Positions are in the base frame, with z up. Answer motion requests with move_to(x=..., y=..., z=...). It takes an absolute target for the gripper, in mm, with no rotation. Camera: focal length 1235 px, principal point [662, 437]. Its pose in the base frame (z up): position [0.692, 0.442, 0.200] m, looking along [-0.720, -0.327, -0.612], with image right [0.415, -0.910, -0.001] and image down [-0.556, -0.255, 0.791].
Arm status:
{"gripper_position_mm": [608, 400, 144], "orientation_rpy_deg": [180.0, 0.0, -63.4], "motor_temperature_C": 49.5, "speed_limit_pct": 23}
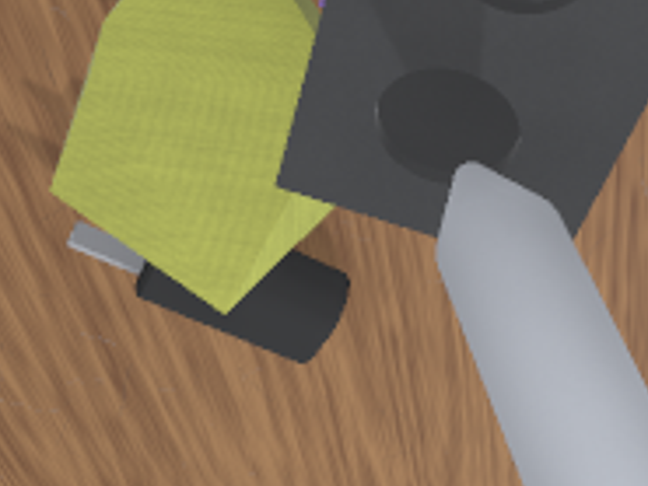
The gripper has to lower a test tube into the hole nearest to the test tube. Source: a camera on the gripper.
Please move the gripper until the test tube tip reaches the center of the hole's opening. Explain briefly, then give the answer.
Now at [608, 400, 144]
Move by [4, 4, -2]
x: 608 + 4 = 612
y: 400 + 4 = 404
z: 144 - 2 = 142
Answer: move_to(x=612, y=404, z=142)
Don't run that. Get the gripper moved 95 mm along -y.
move_to(x=608, y=305, z=144)
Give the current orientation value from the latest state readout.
[180.0, 0.0, -63.4]
